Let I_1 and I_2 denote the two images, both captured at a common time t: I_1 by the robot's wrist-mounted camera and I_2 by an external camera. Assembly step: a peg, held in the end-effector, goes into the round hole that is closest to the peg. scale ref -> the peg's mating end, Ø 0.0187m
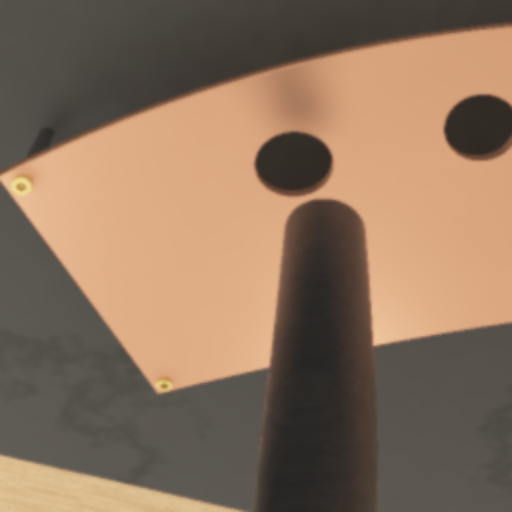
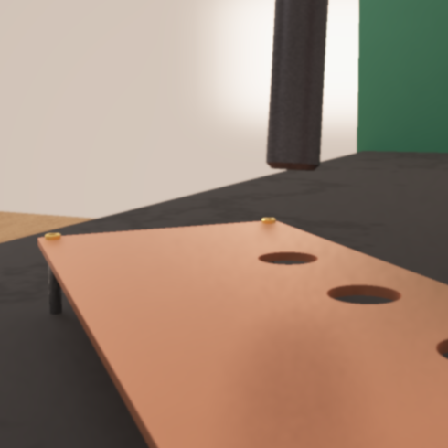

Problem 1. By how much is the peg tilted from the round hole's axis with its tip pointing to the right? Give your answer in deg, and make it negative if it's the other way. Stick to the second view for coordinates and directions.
-3
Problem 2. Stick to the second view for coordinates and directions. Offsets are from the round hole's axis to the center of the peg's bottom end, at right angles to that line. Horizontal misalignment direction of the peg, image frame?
right
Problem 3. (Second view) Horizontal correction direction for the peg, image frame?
left
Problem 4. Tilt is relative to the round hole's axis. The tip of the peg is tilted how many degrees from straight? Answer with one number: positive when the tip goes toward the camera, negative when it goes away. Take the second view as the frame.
+7°
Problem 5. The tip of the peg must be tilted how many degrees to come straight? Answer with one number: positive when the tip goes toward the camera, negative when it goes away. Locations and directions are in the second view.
-7°
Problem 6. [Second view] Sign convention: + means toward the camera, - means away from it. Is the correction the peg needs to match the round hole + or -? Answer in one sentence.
The correction is -.
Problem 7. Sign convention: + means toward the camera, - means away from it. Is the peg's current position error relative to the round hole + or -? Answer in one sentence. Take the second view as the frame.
The error is +.
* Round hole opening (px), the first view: (294, 165)
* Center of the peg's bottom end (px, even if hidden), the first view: (325, 228)
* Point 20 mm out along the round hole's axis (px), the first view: (299, 203)
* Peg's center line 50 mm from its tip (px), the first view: (321, 376)
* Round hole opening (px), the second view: (287, 258)
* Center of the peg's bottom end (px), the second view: (292, 169)
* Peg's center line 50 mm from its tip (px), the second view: (300, 24)
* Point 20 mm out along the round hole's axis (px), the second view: (287, 202)
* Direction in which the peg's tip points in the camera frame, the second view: [-0.05, 1.00, 0.02]
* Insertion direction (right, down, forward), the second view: [0.01, 0.99, 0.13]
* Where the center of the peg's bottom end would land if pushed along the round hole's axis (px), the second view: (292, 261)
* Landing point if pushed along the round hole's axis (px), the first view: (312, 162)
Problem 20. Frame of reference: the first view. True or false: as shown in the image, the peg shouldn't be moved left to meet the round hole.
False
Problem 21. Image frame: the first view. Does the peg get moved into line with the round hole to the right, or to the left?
left
